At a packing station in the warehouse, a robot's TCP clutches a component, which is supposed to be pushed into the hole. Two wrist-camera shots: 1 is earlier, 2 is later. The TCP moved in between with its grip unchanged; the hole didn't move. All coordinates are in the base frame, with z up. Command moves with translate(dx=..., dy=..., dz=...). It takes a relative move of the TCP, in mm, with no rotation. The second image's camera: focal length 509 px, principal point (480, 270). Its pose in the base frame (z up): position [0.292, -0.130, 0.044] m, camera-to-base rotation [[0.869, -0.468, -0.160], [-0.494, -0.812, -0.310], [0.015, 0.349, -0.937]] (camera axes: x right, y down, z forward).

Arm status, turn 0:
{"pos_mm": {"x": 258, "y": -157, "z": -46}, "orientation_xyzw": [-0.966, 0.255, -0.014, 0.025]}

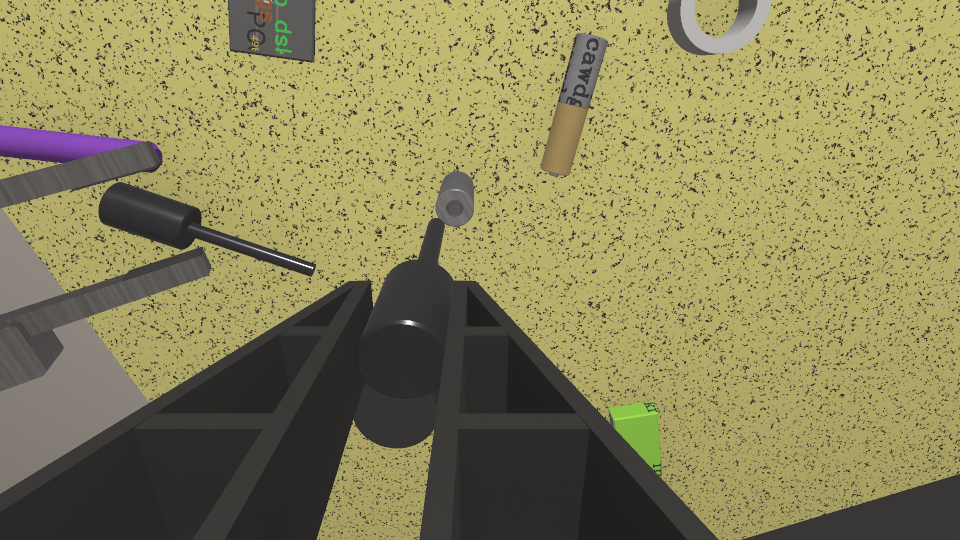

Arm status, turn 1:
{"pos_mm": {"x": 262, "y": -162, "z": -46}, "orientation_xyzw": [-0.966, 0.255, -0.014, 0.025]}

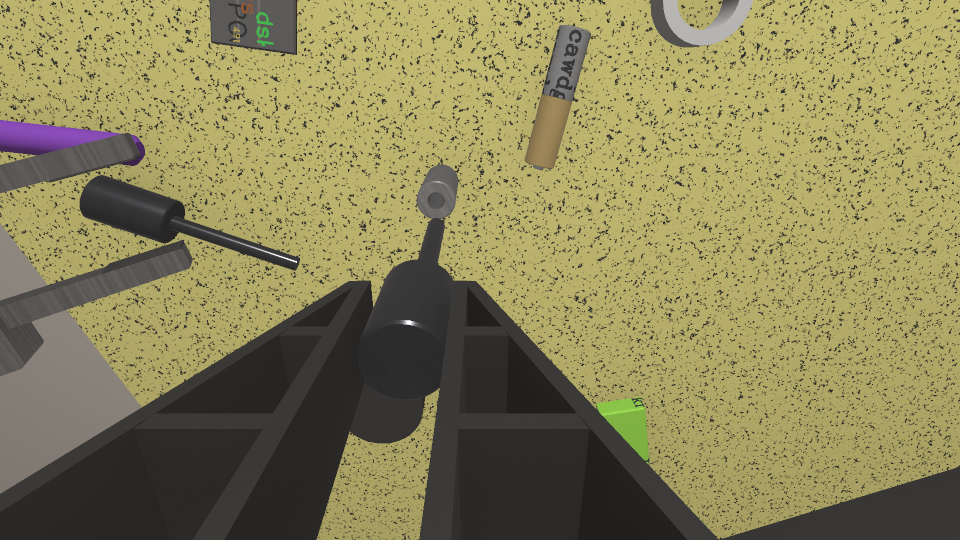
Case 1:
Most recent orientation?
[-0.966, 0.255, -0.014, 0.025]

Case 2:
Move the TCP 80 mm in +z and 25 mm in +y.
translate(dx=0, dy=25, dz=80)

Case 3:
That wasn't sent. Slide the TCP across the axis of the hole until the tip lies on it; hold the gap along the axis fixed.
translate(dx=3, dy=6, dz=0)
